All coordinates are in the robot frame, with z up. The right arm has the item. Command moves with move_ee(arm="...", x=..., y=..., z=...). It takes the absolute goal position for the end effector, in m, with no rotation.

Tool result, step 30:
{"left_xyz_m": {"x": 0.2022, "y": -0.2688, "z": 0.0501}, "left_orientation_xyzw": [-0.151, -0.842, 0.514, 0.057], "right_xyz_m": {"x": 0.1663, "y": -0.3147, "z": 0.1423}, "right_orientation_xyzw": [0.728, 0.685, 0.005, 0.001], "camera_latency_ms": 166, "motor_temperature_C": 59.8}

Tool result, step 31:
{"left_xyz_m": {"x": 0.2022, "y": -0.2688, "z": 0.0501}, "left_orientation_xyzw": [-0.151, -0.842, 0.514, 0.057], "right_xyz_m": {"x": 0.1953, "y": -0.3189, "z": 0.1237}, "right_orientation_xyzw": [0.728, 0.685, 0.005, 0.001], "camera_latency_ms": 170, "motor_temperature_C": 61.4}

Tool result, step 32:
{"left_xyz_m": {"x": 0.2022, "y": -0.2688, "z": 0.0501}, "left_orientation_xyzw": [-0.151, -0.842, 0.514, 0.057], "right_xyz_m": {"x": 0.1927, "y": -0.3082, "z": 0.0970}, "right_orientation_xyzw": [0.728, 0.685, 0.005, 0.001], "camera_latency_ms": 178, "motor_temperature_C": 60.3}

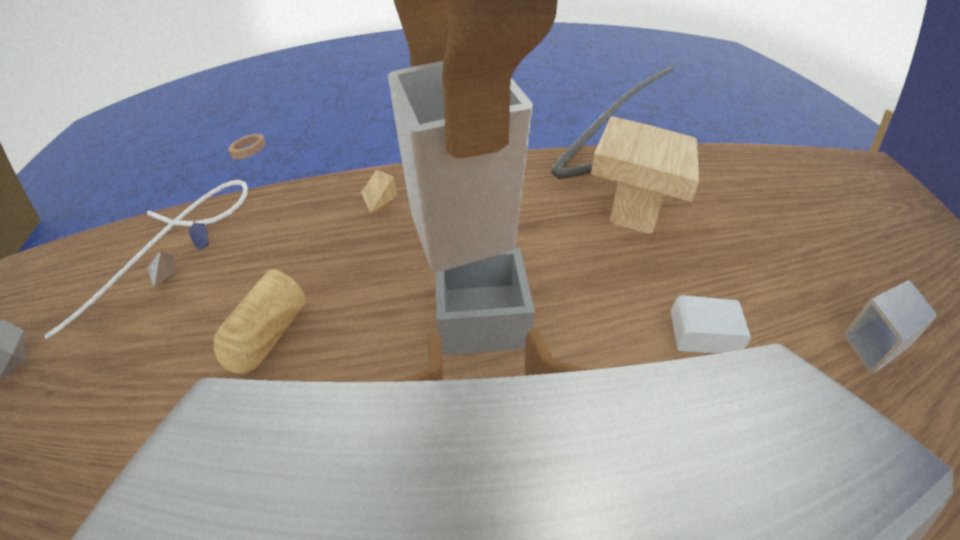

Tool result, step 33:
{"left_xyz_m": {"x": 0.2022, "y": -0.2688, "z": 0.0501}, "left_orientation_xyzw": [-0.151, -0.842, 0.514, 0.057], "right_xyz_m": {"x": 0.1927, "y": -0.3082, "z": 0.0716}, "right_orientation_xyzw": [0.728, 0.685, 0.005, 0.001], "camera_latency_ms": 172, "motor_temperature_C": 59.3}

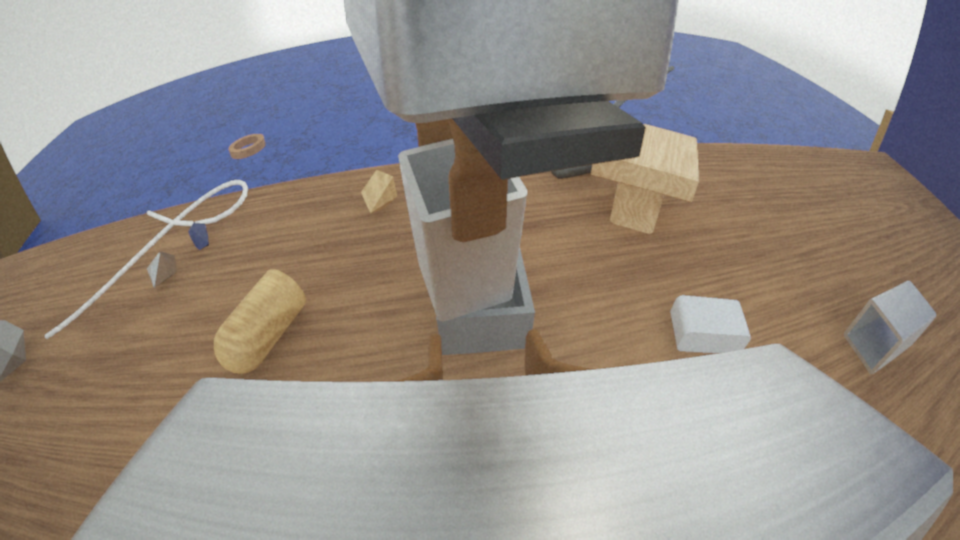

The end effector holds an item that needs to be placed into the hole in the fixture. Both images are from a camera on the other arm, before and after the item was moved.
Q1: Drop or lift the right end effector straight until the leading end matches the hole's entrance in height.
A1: move_ee(arm="right", x=0.1927, y=-0.3082, z=0.0675)
